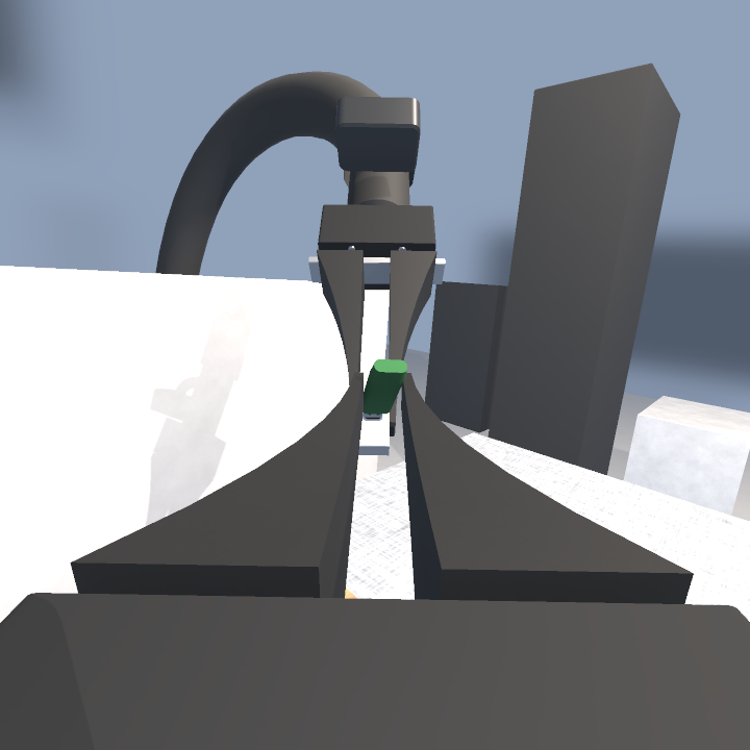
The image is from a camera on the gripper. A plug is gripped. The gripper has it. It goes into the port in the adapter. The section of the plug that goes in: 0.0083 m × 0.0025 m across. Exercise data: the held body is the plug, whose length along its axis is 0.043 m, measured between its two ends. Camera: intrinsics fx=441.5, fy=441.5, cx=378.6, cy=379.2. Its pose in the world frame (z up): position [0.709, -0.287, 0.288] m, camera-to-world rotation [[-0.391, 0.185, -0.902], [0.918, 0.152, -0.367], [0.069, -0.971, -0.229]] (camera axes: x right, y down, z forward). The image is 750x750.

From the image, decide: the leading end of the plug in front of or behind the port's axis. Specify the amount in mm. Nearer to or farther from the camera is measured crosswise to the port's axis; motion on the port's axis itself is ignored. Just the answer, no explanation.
in front, 14 mm
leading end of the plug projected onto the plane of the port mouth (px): (373, 442)
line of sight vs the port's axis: 22 degrees
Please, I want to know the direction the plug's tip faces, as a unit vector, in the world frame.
[-0.63, -0.40, -0.67]
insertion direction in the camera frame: [0.00, 0.44, 0.90]
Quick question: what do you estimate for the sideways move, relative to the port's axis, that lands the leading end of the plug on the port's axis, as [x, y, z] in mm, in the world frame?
[-7.8, -4.8, 10.9]
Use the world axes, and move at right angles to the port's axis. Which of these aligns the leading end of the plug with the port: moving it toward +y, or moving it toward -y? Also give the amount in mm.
-y, 5 mm
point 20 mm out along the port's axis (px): (372, 401)
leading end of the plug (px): (372, 414)
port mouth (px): (372, 416)
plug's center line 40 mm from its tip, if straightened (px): (370, 373)
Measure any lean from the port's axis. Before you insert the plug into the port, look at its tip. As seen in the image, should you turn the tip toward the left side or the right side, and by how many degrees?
The right side, 10 degrees
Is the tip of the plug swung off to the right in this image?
No.
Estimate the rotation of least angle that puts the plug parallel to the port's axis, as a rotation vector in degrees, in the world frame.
[4, 5, -7]
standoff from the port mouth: 38 mm
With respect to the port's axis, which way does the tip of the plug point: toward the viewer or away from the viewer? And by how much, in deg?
toward, 2 degrees
